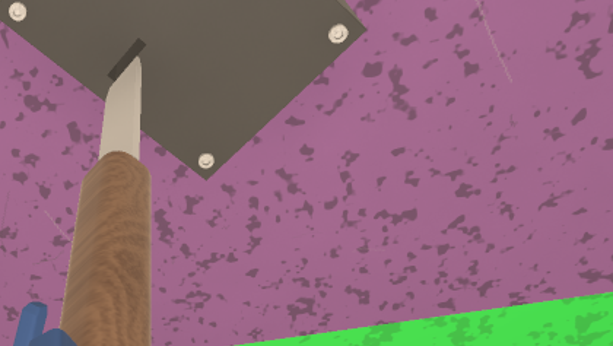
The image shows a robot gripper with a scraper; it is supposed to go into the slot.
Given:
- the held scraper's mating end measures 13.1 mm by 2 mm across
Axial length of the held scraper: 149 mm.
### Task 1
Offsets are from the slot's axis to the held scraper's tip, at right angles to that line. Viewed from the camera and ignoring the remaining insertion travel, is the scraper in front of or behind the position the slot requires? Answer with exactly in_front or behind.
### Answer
behind
